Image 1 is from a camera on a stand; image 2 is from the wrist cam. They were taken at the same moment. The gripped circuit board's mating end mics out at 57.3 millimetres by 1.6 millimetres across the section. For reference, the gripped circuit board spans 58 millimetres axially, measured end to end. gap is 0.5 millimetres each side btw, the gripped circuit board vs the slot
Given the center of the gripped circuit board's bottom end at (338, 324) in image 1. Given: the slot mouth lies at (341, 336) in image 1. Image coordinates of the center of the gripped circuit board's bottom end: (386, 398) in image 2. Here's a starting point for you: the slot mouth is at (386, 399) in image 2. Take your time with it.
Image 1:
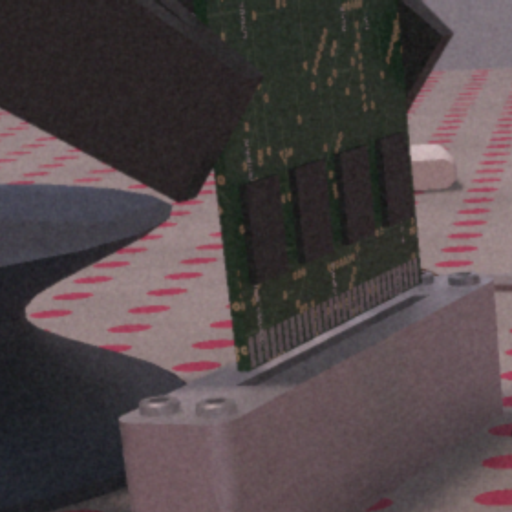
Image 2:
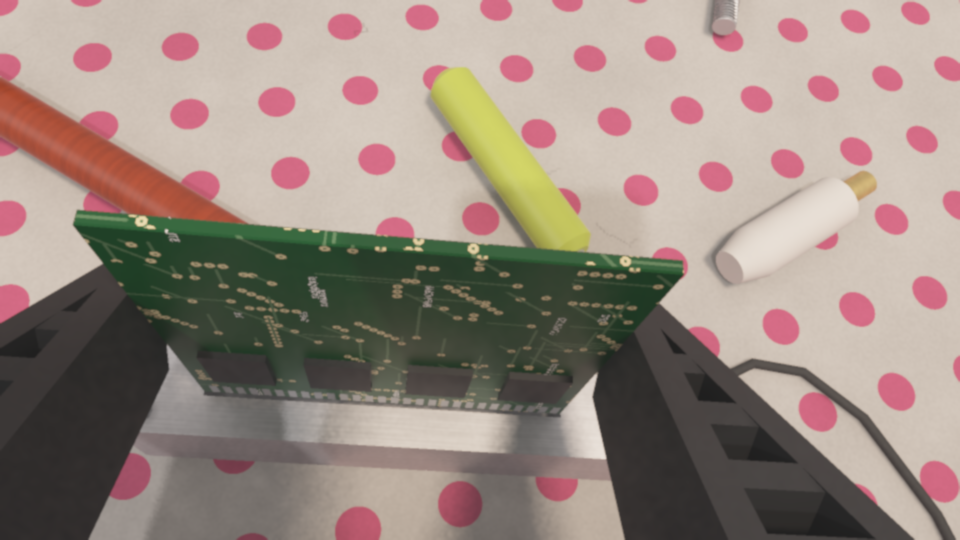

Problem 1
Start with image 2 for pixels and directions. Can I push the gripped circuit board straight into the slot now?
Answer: Yes. It's lined up and straight, so slide it straight in.
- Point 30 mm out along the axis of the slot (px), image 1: (318, 102)
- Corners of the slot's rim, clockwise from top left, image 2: (206, 379), (560, 402), (560, 417), (203, 395)
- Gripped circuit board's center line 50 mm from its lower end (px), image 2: (389, 275)
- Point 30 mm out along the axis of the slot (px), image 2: (387, 338)
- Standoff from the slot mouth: 1.6 mm
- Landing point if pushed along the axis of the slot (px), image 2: (386, 400)
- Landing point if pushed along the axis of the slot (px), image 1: (339, 336)
